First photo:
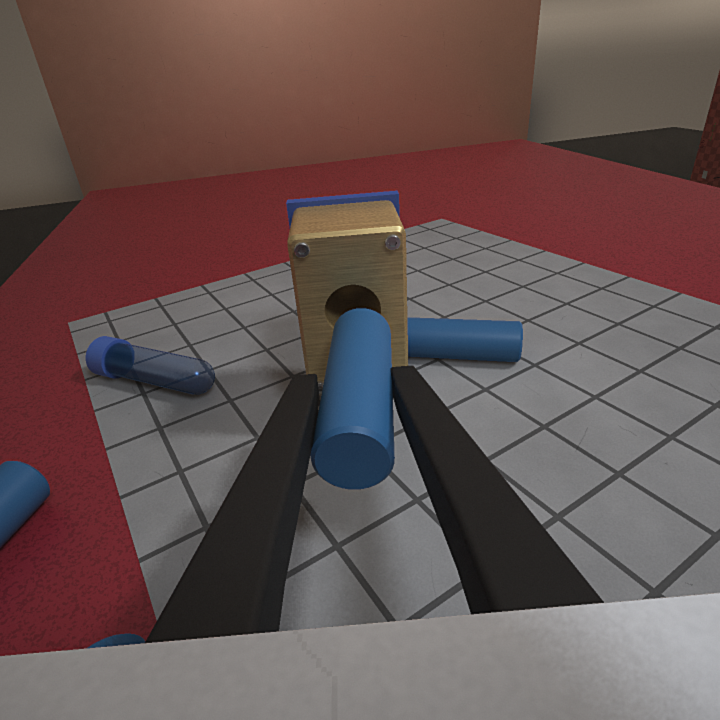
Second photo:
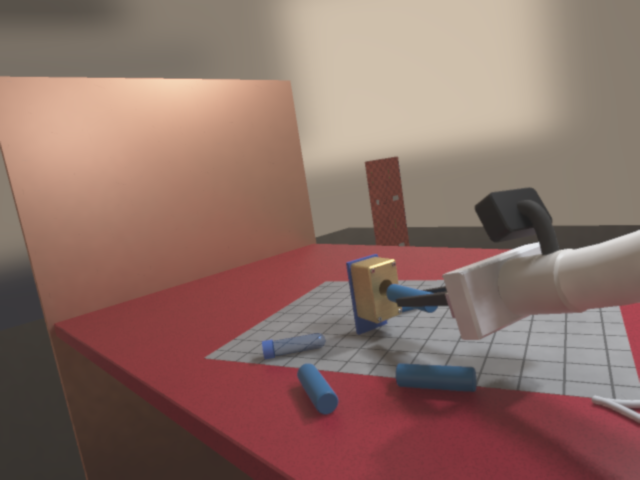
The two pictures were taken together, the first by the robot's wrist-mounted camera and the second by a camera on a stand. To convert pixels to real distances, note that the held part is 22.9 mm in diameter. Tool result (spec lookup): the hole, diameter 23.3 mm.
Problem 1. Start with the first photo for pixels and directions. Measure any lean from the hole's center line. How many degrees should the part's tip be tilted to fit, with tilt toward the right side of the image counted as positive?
-5°
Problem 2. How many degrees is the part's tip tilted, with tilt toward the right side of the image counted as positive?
5°
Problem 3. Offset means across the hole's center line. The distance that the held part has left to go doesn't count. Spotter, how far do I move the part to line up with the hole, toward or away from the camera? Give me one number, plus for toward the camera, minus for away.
+5.2 mm
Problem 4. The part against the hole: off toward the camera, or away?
away
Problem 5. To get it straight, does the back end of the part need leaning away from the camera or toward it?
Away from the camera
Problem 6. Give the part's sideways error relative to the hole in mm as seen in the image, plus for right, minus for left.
+2.6 mm
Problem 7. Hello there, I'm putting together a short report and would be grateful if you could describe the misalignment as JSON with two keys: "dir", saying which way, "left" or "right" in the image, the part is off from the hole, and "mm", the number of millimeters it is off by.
{"dir": "right", "mm": 2.6}
